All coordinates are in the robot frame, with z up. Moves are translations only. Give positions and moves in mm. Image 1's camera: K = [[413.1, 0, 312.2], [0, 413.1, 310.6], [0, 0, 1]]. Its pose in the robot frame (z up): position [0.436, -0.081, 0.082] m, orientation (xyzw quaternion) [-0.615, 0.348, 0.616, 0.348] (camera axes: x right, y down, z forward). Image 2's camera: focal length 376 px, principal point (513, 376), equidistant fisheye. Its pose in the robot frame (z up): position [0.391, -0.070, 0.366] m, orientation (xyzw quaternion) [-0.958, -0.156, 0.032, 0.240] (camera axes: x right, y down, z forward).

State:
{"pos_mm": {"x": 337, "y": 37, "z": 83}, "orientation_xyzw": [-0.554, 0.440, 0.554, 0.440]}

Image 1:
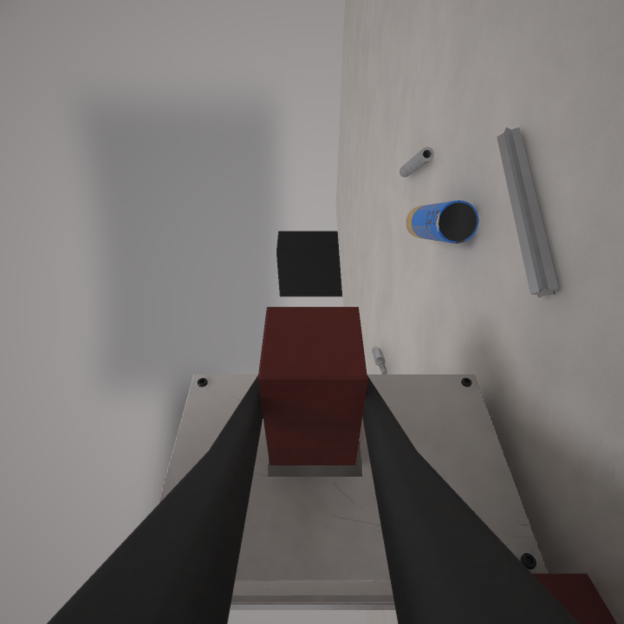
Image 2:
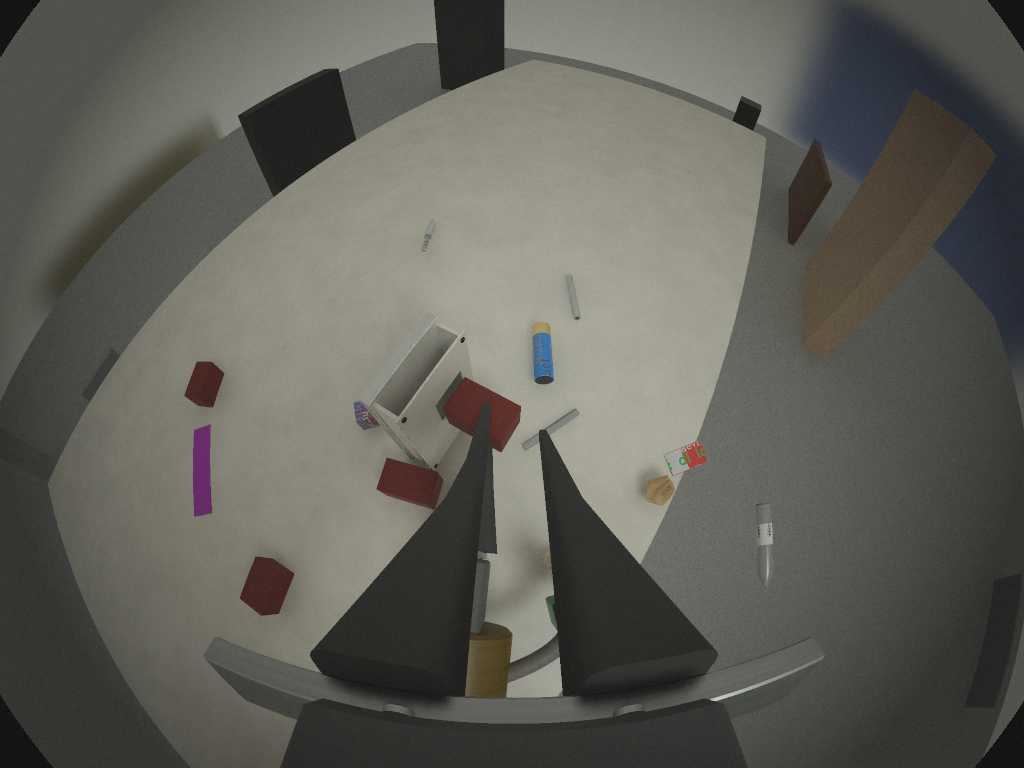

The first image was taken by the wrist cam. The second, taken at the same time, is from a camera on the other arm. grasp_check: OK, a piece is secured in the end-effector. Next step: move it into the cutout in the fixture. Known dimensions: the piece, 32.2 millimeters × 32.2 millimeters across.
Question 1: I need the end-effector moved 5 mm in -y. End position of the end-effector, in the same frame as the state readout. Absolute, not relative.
{"x": 337, "y": 32, "z": 83}
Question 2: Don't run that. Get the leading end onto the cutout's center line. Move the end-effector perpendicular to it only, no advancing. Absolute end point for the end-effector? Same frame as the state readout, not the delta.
{"x": 337, "y": 38, "z": 82}
